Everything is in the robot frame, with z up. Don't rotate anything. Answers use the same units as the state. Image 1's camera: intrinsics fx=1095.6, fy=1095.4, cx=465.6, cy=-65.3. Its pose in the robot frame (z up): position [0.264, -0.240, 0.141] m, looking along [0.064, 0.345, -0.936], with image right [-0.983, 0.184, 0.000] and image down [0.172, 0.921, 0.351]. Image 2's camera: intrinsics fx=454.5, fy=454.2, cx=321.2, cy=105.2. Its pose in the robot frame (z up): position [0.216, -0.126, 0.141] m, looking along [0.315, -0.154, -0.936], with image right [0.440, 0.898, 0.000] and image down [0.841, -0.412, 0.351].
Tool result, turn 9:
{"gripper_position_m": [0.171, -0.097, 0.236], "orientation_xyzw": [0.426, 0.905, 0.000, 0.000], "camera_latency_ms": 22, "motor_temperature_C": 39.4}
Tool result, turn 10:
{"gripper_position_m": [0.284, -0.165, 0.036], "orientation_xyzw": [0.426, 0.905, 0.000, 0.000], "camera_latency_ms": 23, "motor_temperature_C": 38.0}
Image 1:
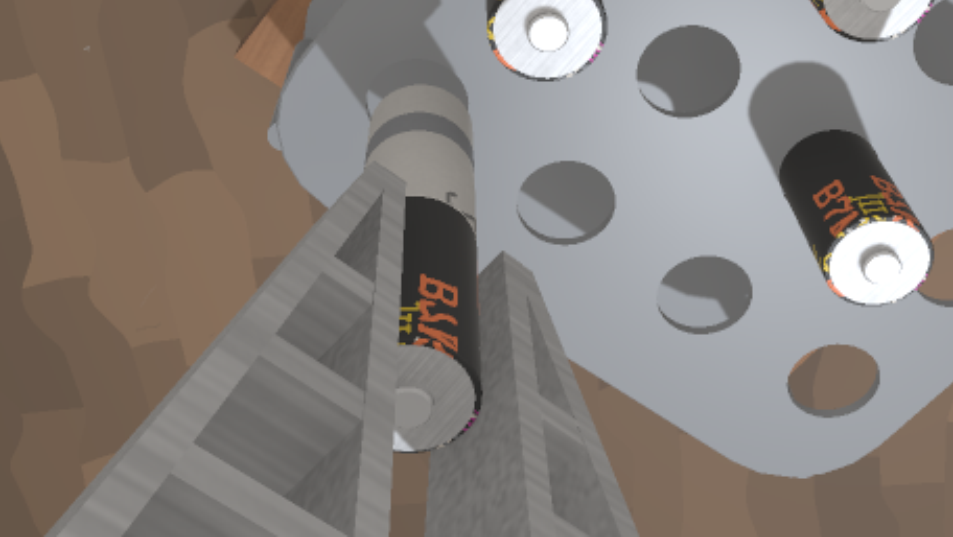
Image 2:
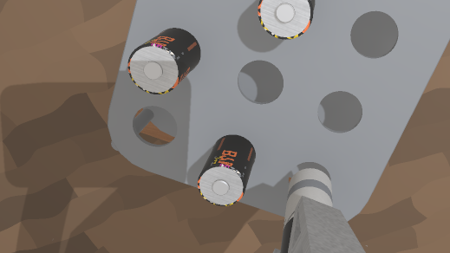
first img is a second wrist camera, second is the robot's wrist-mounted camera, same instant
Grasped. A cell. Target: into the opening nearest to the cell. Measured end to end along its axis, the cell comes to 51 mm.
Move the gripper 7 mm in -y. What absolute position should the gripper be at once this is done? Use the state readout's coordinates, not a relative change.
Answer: [0.284, -0.172, 0.036]

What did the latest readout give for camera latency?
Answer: 23 ms

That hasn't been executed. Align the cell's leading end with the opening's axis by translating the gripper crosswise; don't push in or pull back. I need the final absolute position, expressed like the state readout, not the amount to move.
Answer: [0.285, -0.166, 0.036]

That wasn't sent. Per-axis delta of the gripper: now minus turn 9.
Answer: [0.113, -0.068, -0.200]
